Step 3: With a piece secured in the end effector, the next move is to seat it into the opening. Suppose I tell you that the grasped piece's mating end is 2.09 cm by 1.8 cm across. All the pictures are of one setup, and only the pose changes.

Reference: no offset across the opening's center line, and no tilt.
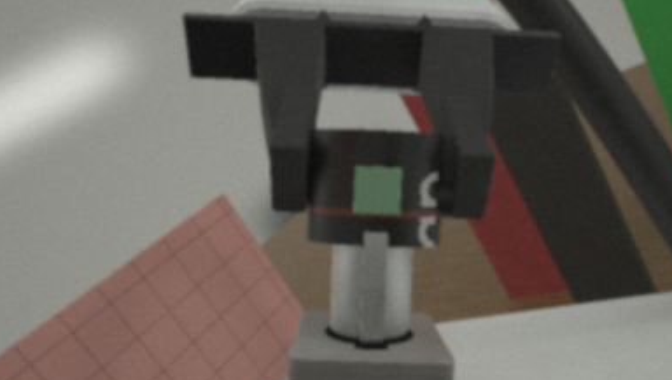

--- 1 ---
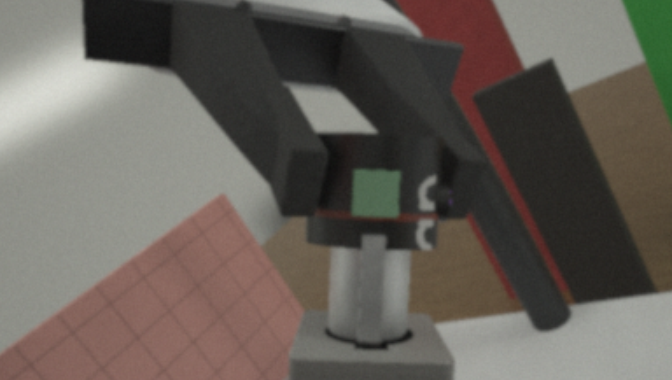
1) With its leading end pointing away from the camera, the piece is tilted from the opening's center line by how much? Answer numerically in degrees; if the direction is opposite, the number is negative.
0

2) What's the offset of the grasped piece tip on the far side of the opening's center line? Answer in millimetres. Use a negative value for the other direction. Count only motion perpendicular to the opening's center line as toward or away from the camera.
0.7

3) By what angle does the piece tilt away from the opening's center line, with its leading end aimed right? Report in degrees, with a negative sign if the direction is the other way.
0

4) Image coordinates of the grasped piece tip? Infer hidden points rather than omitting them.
[367, 330]

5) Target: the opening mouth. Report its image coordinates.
[369, 332]

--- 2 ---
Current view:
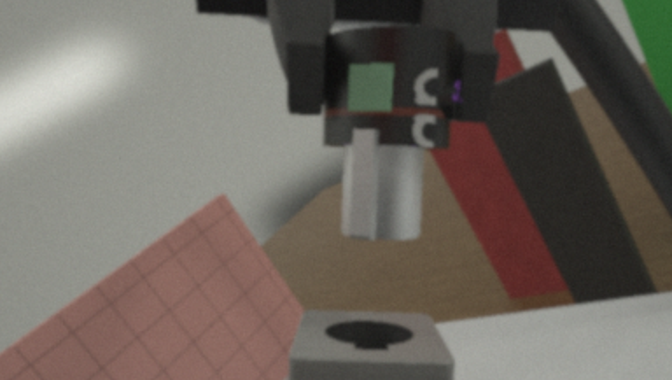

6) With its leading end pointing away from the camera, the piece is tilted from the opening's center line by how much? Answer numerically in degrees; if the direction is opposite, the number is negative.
0

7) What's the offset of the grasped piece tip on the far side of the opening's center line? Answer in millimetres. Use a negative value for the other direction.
3.3

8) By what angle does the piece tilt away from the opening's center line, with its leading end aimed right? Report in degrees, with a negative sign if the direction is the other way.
0

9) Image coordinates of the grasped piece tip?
[380, 235]

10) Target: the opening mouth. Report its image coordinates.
[369, 332]

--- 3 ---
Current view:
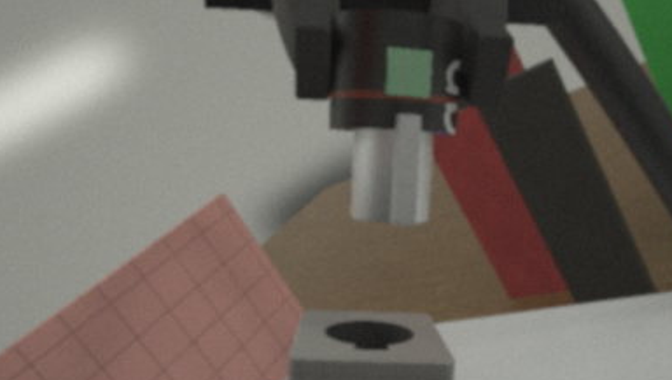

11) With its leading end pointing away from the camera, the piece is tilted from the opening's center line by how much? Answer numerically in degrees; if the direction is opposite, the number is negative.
1

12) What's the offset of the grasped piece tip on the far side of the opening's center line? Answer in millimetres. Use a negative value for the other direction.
5.1

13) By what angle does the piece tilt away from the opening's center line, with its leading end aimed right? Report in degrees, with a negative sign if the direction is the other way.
0

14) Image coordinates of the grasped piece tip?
[389, 219]

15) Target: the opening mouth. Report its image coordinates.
[369, 332]

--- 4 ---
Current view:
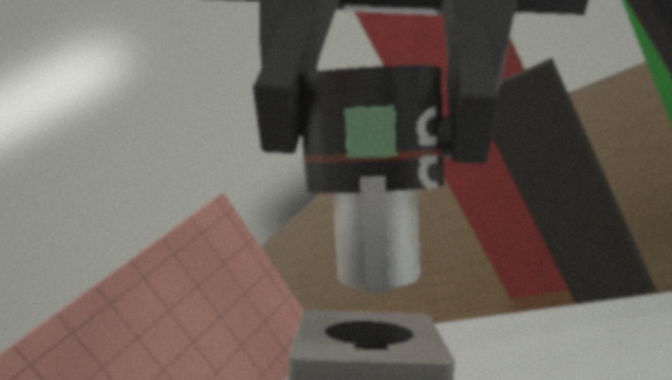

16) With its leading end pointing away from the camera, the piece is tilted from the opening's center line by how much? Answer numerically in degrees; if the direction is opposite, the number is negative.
4

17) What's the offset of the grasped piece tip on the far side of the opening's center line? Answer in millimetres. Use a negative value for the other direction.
-3.2

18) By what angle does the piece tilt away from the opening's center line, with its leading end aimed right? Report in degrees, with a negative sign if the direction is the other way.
5

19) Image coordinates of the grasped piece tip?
[379, 278]

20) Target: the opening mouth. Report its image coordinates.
[369, 332]

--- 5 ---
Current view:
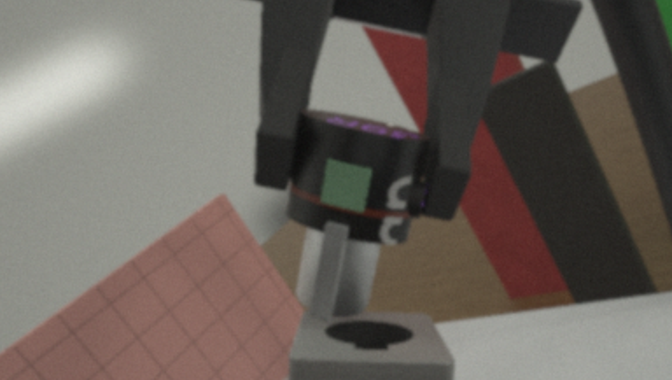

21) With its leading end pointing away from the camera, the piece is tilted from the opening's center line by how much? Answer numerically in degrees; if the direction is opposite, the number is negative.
14

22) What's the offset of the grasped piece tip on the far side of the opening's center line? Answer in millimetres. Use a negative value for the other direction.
12.0

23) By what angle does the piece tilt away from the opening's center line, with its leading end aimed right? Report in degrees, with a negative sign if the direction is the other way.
-8

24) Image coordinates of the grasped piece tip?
[331, 299]

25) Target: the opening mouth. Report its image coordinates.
[369, 332]

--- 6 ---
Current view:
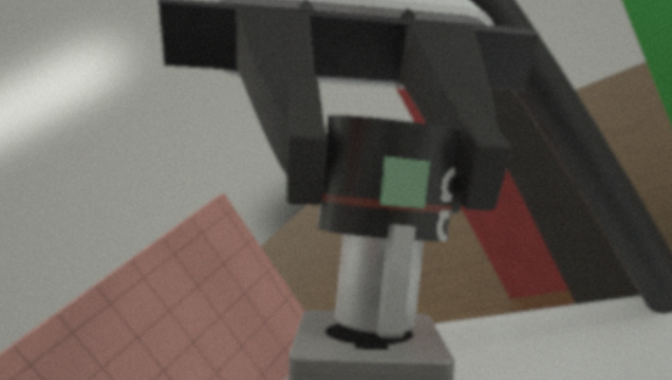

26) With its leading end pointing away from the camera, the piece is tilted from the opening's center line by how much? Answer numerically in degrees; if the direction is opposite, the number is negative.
0

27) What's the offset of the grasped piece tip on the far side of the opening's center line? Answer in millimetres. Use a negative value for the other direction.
-1.7

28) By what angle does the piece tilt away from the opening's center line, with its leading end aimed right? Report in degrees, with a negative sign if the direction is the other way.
-3

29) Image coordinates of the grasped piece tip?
[374, 321]

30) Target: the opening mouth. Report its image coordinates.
[369, 332]

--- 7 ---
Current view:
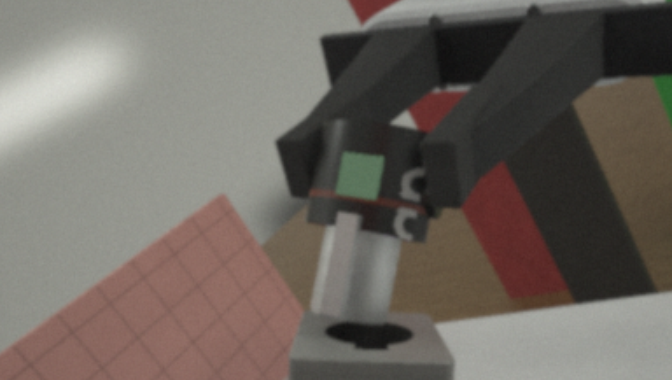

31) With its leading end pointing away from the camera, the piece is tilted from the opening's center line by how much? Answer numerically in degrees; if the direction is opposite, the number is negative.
-8

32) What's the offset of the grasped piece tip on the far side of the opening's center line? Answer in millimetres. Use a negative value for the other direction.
2.9

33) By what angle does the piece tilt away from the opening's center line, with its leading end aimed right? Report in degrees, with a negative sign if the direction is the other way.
-9

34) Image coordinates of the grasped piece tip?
[347, 317]

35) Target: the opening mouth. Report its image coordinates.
[369, 332]
